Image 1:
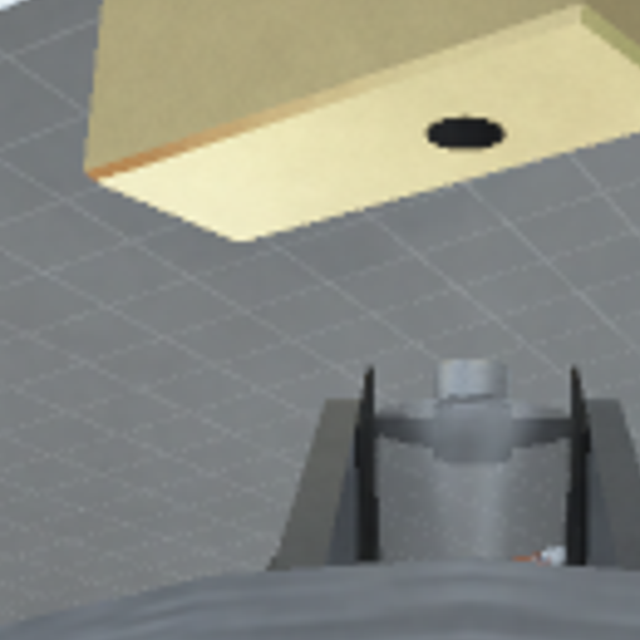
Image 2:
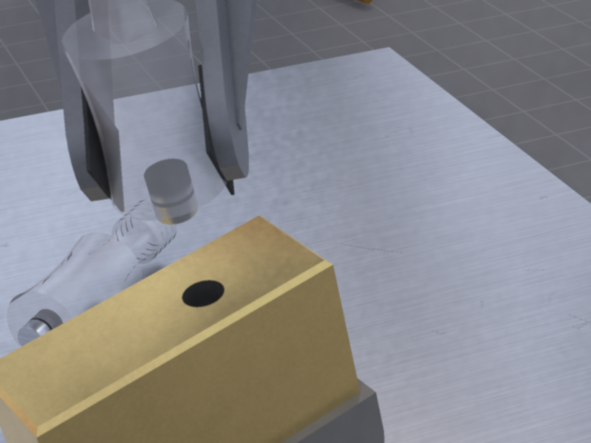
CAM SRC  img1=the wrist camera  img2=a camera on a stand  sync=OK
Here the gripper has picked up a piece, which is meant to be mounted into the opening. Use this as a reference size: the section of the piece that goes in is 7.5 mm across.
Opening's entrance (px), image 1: (465, 134)
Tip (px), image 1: (473, 369)
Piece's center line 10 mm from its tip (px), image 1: (472, 471)
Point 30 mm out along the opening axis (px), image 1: (463, 432)
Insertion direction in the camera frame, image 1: [0.01, -0.92, 0.38]
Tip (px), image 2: (177, 212)
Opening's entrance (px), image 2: (203, 293)
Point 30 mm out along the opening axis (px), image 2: (164, 156)
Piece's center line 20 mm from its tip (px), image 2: (148, 112)
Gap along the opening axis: 22 mm
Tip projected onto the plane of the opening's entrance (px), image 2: (205, 313)
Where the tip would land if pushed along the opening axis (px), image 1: (474, 159)
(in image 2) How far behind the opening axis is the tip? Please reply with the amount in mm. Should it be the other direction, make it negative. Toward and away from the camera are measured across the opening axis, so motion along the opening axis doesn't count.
-6
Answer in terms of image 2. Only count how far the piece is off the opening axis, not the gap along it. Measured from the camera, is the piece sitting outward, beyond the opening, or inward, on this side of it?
Inward
